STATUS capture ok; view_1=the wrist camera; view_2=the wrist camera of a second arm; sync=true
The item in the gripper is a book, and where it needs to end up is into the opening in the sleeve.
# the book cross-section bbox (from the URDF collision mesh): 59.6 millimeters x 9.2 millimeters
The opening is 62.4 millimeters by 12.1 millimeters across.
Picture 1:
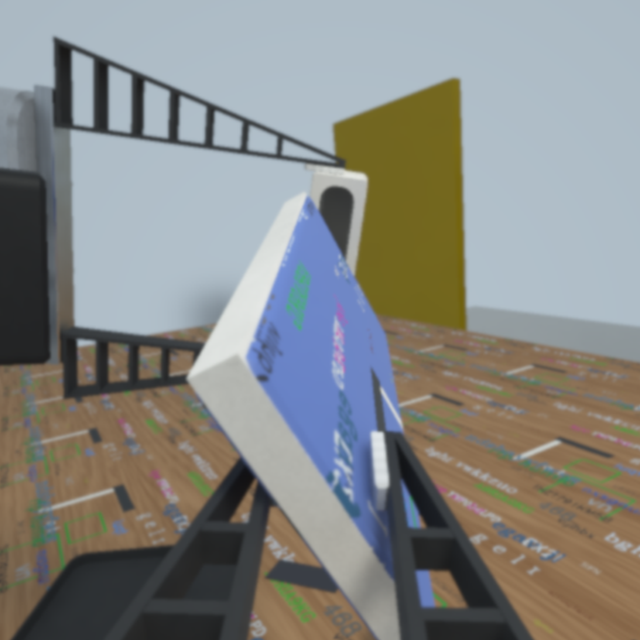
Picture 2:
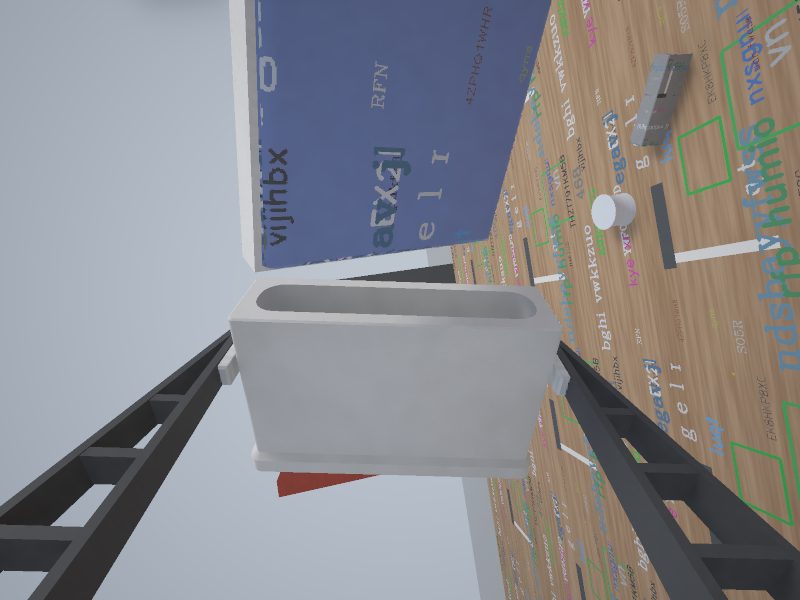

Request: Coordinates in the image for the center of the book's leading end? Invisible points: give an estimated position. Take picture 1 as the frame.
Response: [338, 276]
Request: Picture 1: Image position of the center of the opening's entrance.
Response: [327, 275]
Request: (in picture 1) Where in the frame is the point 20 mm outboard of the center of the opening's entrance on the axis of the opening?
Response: [325, 286]
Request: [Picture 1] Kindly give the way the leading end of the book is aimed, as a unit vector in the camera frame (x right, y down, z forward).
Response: [0.00, -0.42, 0.91]
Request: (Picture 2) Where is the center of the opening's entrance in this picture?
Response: [397, 300]
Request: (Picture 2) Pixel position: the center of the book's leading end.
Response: [387, 246]
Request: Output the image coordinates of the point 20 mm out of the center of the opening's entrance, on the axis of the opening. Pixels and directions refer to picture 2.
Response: [399, 214]
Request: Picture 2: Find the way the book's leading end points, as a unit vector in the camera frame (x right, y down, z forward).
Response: [-0.14, 0.87, 0.47]
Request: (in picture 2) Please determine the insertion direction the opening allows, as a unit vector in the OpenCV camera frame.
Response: [-0.03, 0.87, 0.49]
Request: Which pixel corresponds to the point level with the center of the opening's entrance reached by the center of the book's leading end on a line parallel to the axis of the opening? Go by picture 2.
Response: [387, 291]
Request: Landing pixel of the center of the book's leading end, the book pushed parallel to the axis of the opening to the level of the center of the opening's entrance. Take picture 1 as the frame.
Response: [339, 270]
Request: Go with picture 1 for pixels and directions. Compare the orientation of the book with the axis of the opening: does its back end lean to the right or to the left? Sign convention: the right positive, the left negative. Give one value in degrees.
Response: 0
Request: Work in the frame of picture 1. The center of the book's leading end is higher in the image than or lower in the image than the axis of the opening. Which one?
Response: Higher
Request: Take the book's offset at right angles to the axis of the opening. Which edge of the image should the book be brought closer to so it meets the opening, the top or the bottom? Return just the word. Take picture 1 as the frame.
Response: bottom
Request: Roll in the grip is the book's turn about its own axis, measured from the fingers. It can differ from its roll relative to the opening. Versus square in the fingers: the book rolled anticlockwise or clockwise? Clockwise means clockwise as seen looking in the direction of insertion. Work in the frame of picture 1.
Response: Anticlockwise
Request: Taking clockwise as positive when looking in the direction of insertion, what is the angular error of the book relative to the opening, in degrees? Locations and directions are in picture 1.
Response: -36°
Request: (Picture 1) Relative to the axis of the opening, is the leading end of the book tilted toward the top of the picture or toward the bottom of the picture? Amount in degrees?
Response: Up, 6 deg
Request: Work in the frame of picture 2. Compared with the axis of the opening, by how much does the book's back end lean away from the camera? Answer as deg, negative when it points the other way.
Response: 1
